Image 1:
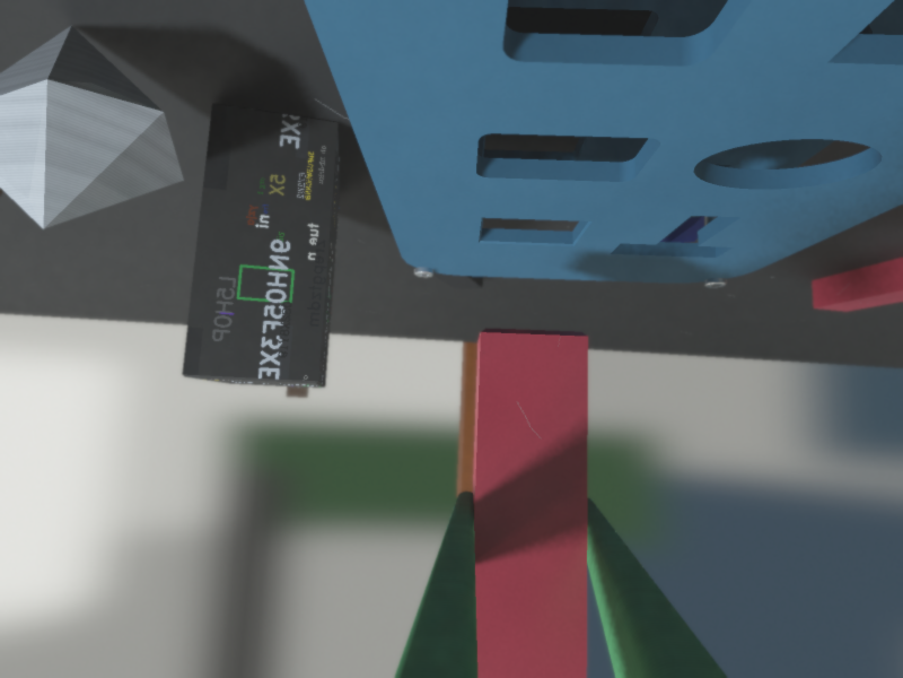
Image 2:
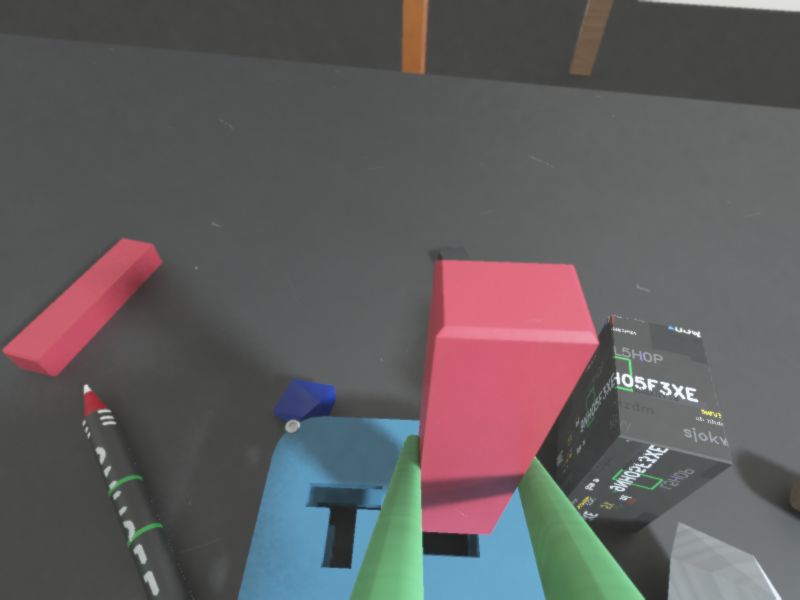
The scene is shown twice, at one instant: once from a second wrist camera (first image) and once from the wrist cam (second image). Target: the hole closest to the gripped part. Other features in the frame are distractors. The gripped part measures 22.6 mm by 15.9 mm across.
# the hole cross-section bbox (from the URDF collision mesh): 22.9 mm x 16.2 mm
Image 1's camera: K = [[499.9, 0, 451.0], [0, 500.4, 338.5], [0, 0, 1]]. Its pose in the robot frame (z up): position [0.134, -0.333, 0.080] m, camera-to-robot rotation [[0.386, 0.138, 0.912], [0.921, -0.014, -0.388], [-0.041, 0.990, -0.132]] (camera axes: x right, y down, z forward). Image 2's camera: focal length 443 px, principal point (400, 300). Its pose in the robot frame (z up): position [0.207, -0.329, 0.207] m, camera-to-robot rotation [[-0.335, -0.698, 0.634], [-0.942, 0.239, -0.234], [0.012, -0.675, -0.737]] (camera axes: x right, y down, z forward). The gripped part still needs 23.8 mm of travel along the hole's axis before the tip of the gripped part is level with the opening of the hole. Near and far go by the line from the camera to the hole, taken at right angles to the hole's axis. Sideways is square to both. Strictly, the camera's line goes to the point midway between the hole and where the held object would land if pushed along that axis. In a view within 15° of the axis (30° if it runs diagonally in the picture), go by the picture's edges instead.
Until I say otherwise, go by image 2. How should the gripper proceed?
It's lined up and straight, so push it straight in.
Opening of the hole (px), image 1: (531, 233)
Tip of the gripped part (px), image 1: (529, 334)
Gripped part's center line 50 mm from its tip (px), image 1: (524, 566)
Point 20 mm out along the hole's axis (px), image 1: (529, 317)
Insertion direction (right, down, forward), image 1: [0.04, -0.99, 0.13]
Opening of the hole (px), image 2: (443, 528)
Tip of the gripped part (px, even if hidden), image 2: (450, 505)
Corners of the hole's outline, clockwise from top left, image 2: (411, 502), (475, 505), (478, 556), (410, 553)
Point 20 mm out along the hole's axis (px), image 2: (449, 510)
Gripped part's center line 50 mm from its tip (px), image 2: (471, 432)
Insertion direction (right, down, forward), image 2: [-0.01, 0.68, 0.74]
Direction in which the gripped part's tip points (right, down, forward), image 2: [-0.01, 0.68, 0.74]
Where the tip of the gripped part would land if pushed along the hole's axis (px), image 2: (443, 528)
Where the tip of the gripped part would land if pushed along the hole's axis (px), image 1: (531, 233)
